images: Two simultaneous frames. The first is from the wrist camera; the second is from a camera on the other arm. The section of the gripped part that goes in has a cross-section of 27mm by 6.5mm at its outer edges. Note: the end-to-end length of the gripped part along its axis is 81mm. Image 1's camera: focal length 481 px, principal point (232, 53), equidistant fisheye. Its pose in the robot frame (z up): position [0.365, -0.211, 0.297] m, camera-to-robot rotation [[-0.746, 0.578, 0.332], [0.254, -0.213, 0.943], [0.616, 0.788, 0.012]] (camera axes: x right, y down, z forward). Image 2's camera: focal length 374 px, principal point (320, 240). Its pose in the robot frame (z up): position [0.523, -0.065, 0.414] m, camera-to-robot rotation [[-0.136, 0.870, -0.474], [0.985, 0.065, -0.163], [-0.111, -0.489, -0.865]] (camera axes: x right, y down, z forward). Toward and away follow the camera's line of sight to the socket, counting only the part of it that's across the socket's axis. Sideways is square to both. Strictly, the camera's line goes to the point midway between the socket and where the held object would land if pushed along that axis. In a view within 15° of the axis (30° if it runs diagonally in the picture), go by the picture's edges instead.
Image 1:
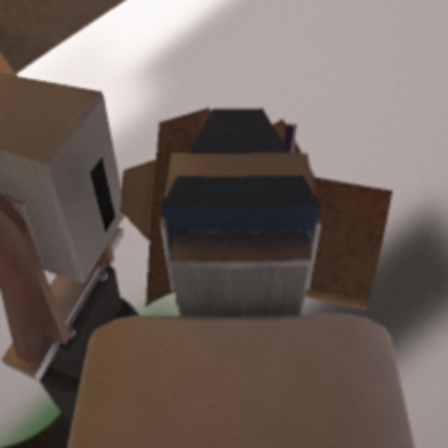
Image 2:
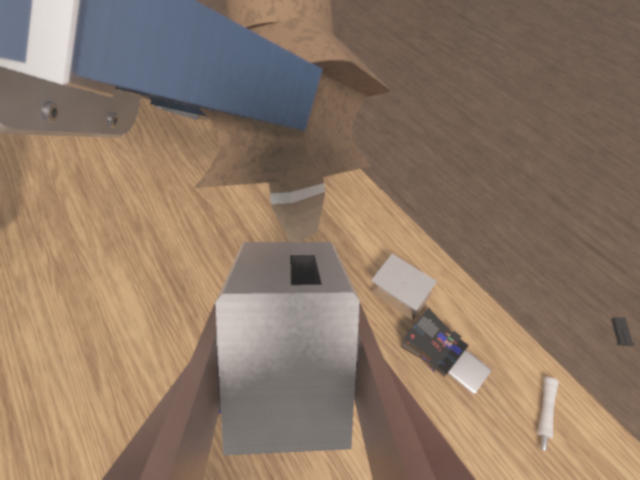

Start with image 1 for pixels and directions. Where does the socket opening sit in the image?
(103, 196)
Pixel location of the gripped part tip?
(124, 189)
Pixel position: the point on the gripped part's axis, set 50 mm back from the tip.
(272, 229)
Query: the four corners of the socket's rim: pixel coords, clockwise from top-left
(102, 156), (115, 216), (105, 233), (89, 172)
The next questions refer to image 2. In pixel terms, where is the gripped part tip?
(304, 236)
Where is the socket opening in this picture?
(304, 268)
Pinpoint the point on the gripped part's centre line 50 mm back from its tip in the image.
(287, 70)
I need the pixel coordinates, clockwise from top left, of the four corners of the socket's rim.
(290, 254), (314, 254), (322, 285), (290, 285)
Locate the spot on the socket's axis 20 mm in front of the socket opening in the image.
(305, 204)
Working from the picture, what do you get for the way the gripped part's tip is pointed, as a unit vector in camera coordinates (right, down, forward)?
[0.09, 0.97, 0.21]
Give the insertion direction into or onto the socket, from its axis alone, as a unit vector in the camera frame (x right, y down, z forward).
[-0.02, 0.97, 0.25]
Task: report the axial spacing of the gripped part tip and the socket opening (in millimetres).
8.6 mm
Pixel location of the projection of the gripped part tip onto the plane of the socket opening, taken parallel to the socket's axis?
(304, 262)
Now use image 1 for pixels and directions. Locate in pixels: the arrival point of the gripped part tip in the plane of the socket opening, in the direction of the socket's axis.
(101, 183)
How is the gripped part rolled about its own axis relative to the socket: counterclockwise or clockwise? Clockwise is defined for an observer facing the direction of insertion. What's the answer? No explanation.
Clockwise
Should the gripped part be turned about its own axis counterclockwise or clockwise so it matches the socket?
Counterclockwise
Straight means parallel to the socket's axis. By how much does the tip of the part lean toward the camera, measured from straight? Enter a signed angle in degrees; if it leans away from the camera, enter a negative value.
-6.2°
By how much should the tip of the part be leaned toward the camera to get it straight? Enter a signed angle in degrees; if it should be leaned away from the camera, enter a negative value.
6.2°
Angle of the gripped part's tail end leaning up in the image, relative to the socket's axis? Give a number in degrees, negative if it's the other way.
-3.1
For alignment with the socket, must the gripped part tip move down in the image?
Yes
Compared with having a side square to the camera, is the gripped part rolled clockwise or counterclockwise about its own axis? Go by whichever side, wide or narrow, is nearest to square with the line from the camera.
Counterclockwise
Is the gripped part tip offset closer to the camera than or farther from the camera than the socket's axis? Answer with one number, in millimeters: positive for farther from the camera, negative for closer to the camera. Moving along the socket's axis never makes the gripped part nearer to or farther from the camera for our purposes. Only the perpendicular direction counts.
-4.1
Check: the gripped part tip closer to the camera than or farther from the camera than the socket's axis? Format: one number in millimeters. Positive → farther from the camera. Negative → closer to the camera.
-4.1
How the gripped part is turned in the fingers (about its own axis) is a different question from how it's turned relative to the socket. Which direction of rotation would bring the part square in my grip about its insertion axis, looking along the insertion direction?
Counterclockwise
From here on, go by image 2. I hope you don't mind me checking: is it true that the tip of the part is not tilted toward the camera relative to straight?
No
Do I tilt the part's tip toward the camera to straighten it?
No.
